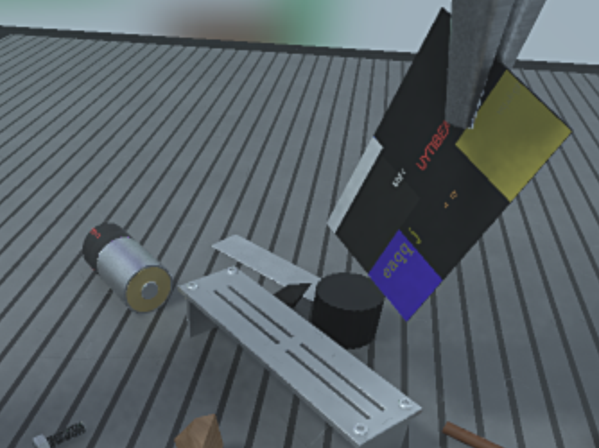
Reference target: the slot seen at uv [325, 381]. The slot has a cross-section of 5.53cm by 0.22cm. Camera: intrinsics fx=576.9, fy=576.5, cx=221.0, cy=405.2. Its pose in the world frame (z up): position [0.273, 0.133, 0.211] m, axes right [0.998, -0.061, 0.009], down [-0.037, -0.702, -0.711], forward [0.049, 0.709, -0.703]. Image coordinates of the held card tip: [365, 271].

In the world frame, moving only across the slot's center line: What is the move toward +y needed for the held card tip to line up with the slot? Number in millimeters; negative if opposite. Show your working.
Move to the right ≈ -7.5 mm, along [0.95, -0.32, 0.00]
Move away from the viewer ≈ -11.9 mm, along [0.32, 0.95, 0.00]
y: -7.5 × -0.32 + -11.9 × 0.95 = -8.9 mm
So: -8.9

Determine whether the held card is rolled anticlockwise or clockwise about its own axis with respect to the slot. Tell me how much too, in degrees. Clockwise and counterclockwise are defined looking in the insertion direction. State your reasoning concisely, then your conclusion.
Across its leading end, its midline runs from [329, 226] to [404, 319]
Matched to the slot, that would run from [329, 226] to [404, 319]
So it's rolled about 0°
So: 0 deg

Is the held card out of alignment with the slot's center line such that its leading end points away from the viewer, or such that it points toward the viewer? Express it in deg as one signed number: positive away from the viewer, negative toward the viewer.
13

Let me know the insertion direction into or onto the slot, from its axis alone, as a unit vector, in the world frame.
[0.00, 0.00, -1.00]

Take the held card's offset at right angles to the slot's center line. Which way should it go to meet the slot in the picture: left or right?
Left

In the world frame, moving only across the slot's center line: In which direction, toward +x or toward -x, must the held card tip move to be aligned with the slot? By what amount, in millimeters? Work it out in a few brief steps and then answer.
Move to the right ≈ -7.5 mm, along [0.95, -0.32, 0.00]
Move away from the viewer ≈ -11.9 mm, along [0.32, 0.95, 0.00]
x: -7.5 × 0.95 + -11.9 × 0.32 = -10.9 mm
So: -x, 10.9 mm

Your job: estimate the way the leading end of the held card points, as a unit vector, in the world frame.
[-0.21, 0.30, -0.93]

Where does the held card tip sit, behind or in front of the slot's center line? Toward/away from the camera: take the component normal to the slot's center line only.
behind

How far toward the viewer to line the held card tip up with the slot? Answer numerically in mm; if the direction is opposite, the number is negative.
11.9

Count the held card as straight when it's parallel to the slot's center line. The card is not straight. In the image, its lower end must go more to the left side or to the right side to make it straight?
right

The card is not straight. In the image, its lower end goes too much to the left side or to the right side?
left

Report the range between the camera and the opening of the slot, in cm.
26.7 cm

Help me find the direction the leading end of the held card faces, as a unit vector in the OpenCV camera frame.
[-0.23, 0.46, 0.86]

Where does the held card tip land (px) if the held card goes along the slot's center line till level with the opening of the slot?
[345, 368]

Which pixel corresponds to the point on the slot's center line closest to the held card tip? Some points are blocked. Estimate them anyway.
[343, 283]
